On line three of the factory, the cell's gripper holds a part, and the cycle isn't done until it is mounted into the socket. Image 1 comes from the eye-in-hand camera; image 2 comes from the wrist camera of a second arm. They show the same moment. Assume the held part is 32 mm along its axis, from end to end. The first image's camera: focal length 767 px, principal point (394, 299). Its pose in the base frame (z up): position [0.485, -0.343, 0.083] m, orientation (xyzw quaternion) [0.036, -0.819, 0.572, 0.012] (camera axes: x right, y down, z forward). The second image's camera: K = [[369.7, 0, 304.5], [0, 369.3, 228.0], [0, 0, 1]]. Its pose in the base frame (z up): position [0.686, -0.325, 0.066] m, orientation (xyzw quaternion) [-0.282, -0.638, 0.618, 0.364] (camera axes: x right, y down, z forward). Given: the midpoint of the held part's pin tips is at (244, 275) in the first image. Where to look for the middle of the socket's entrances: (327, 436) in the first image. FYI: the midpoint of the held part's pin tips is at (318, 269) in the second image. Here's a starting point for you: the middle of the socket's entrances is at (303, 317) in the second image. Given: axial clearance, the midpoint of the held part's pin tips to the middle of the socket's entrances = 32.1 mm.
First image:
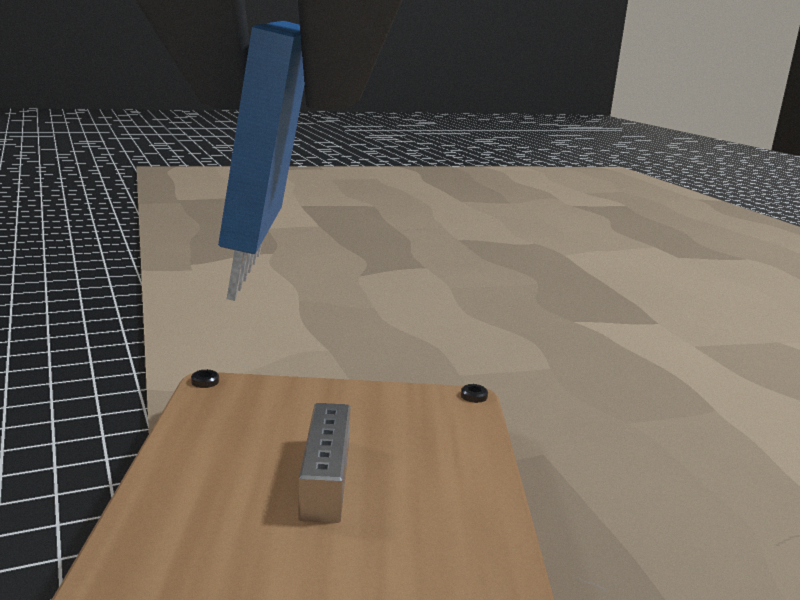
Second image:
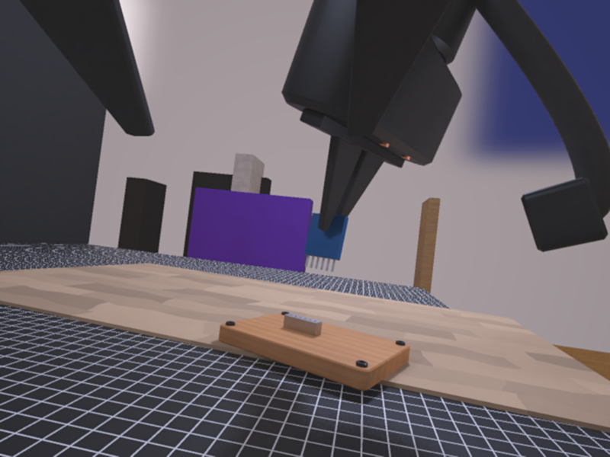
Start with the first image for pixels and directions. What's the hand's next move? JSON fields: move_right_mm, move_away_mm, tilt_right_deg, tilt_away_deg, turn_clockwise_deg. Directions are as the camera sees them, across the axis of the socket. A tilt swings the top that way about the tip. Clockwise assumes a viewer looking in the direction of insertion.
{"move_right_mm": 12.5, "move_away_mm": 12.0, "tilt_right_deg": -9, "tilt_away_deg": 2, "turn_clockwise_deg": 0}
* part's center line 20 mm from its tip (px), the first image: (269, 128)
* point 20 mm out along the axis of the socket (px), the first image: (331, 325)
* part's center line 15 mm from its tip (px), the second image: (324, 243)
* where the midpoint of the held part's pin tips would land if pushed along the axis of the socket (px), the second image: (312, 325)
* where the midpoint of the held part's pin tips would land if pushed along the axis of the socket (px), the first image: (246, 479)
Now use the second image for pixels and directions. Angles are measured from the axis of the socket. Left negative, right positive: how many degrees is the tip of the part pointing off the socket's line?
-6°
